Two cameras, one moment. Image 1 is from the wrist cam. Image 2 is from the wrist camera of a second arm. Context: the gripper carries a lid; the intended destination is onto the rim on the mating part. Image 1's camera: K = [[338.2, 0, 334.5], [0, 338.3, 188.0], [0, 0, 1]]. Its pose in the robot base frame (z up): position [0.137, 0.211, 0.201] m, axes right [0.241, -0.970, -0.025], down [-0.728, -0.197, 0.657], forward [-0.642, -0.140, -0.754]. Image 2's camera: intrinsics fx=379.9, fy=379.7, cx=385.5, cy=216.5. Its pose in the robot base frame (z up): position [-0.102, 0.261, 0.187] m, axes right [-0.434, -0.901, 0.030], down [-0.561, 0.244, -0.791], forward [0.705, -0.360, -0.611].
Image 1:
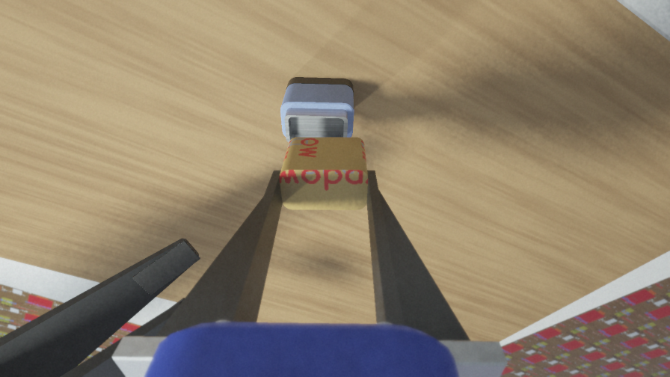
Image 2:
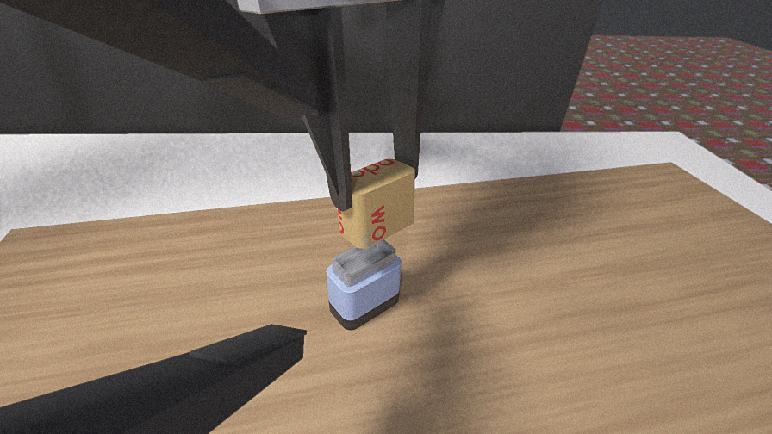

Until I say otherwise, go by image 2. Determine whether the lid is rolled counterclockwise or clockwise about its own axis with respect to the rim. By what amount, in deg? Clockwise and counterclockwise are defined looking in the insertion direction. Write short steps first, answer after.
Across its leading end, its midline runs from [348, 241] to [404, 213]
Matched to the rim, that would run from [348, 241] to [405, 214]
So it's rolled about 2° counterclockwise
=> Counterclockwise, 2°
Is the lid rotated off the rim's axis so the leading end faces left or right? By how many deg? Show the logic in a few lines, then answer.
Leading end at [377, 226]
30 mm back along its center line: [375, 175]
If it were straight, that would be at [378, 178]
The difference has a component of 3.7 px left
At about 2.08 px/mm, that's 3.7 / 2.08 = 1.8 mm
Its tail end leans asin(1.8 / 30) = 3° that way, so its leading end points right
=> Right, 3°
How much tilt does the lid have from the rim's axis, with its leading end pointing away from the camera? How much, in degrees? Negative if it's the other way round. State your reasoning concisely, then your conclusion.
If it were straight, the lid would be seen about 51° from end-on
It's seen about 55° from end-on
Its tail end leans 55 - 51 = 4° away from the camera, so its leading end points towards the camera
=> -4
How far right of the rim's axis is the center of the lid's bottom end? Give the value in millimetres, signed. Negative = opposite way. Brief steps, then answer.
Leading end at [377, 226], rim at [364, 255]
Gap along the axis ≈ 19.0 mm
Pushed straight on, it lands at [377, 253]
Its miss has a component of 12.9 px right
Scale that way ≈ 1.8 px/mm
Offset = 12.9 / 1.8 = 7.2 mm
=> 7.2
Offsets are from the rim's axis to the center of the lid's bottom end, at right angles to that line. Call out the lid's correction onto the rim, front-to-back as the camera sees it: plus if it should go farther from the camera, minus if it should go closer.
-1.4 mm
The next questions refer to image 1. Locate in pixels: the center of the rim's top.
[316, 130]
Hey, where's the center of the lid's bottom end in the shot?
[326, 155]
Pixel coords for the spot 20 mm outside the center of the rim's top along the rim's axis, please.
[313, 151]
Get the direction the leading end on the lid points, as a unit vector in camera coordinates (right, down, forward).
[0.02, -0.58, 0.82]
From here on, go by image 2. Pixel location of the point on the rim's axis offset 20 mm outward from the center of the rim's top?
[364, 227]
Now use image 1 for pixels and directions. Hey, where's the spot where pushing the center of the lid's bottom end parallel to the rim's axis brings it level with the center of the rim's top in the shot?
[328, 135]
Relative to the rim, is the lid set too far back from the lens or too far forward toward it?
Too far back from the lens, 2.6 mm.
